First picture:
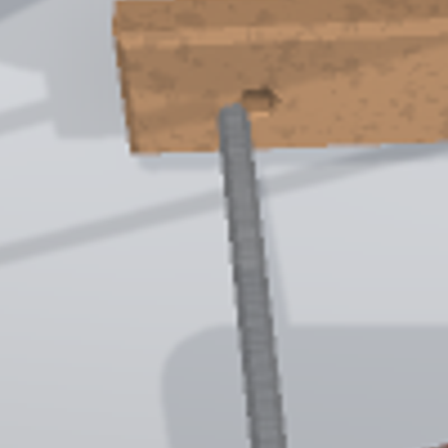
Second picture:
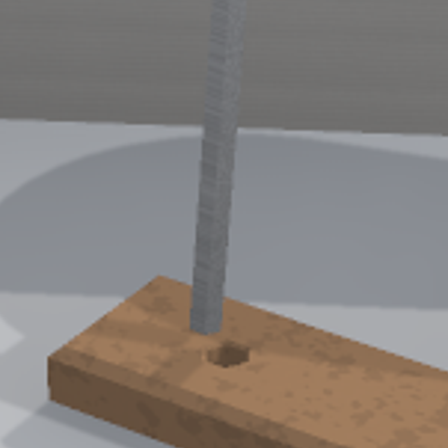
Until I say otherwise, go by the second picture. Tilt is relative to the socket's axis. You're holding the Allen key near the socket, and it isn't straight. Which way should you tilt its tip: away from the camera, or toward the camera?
toward
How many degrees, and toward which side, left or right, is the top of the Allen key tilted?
3.3 degrees, right
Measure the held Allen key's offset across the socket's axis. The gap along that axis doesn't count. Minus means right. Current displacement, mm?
1.7 mm
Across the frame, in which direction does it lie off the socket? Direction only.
left
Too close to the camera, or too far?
Too far.
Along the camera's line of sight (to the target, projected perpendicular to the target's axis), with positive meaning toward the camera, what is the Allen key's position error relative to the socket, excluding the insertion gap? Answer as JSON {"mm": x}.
{"mm": -1.7}
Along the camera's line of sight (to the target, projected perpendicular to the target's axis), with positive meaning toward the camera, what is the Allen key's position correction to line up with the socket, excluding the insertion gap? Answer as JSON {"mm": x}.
{"mm": 1.7}
